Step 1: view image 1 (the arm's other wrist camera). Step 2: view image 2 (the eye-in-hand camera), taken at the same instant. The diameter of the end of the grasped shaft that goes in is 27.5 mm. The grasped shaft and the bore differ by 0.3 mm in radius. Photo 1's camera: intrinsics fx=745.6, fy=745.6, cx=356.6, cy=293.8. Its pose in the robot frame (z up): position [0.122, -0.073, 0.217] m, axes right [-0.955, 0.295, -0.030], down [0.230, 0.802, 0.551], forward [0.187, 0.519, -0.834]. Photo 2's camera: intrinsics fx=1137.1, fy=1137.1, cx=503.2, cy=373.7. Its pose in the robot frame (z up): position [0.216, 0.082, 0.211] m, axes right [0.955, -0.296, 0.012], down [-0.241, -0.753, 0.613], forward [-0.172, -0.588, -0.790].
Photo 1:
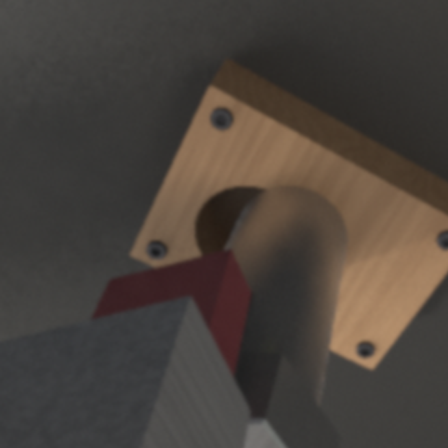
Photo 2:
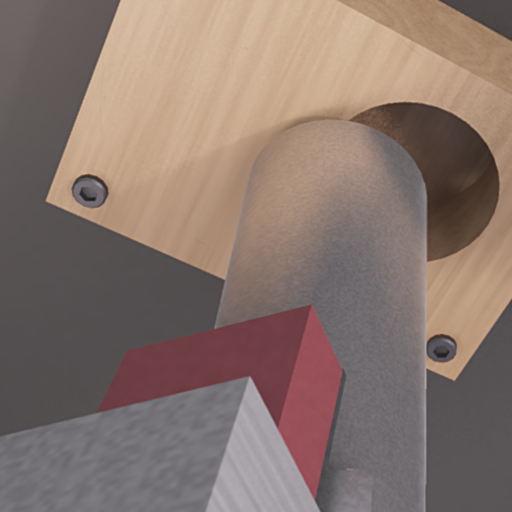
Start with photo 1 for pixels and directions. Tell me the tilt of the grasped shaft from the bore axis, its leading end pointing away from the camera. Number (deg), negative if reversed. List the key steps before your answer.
If it were straight, the grasped shaft would be seen about 30° from end-on
It's seen about 27° from end-on
Its rear end leans 30 - 27 = 3° toward the camera, so its leading end points away from the camera
So: 3
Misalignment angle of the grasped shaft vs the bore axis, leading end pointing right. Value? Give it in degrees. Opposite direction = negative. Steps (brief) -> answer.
Leading end at (292, 237)
50 mm back along its center line: (255, 351)
If it were straight, that would be at (266, 365)
The difference has a component of 13.7 px left
At about 5.27 px/mm, that's 13.7 / 5.27 = 2.6 mm
Its rear end leans asin(2.6 / 50) = 3° that way, so its leading end points right
So: 3
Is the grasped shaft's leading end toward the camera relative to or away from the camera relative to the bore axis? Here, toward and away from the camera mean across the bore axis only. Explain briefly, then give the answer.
Photo 1: leading end at (292, 237), bore at (250, 236)
Photo 2: leading end at (337, 199), bore at (409, 186)
Let g be the gap along the axis, d the offset away from photo 1's camera, and s the offset to the right in photo 1
s ≈ 10.3 mm
In photo 1 it looks -2.9 mm out along the axis: 0.51 g + 0.86 d - 0.05 s = -2.9
In photo 2 it looks 3.4 mm out along the axis: 0.48 g - 0.87 d - 0.12 s = 3.4
Solving: g = 2.2 mm, d = -4.1 mm
So: toward
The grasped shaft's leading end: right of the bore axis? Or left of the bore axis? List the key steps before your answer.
Leading end at (292, 237), bore at (250, 236)
Gap along the axis ≈ 2.2 mm
Pushed straight in, it lands at (293, 233)
Its miss has a component of 41.4 px right
Scale that way ≈ 4.02 px/mm
Offset = 41.4 / 4.02 = 10.3 mm
So: right
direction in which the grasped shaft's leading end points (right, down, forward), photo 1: [0.07, -0.50, 0.87]
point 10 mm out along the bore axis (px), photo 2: (406, 218)
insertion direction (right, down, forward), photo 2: [-0.01, -0.61, 0.79]
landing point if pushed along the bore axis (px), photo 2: (339, 192)
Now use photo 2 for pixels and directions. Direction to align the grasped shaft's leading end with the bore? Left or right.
right
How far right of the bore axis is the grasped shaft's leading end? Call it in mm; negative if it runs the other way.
-10.6
